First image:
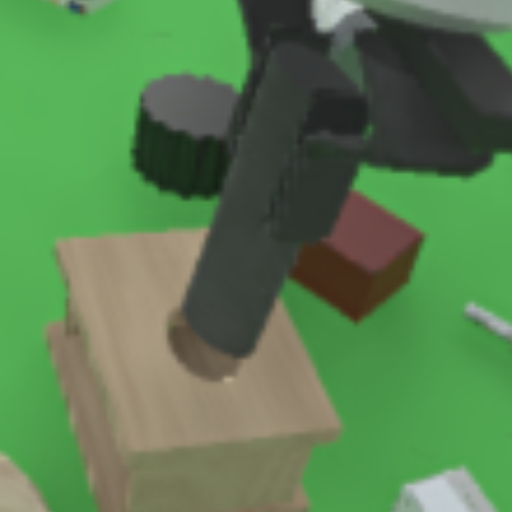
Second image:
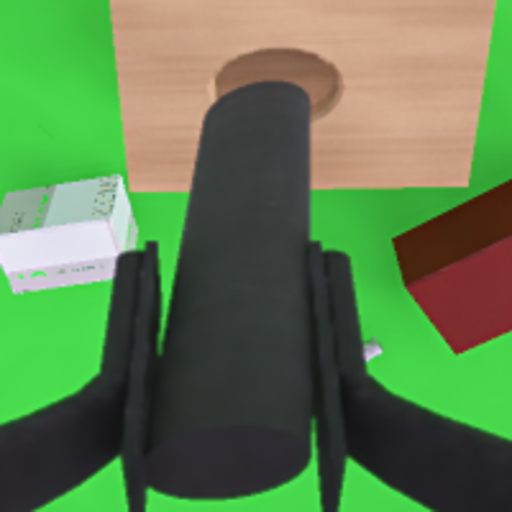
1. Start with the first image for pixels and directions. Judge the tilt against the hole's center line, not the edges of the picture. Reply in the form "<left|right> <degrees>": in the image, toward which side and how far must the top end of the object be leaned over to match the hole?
left 6

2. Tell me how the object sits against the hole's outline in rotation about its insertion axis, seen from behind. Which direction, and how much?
Counterclockwise, 26 degrees

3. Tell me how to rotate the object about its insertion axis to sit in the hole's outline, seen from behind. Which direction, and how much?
Clockwise, 26 degrees

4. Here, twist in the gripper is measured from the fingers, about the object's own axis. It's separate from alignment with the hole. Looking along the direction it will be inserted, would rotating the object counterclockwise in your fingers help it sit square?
No

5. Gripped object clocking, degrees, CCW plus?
+27°

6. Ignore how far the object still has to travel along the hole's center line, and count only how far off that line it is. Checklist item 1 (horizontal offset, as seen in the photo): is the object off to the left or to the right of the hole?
Right

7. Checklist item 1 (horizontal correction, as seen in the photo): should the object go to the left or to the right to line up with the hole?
Left

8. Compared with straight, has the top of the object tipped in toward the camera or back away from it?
It has tipped 2 degrees in toward the camera.

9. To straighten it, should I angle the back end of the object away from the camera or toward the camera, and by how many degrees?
Away from the camera, 2 degrees

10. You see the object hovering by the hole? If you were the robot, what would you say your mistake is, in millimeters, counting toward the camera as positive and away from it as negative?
+3.0 mm

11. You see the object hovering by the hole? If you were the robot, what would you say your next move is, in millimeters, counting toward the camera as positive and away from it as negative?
-3.0 mm
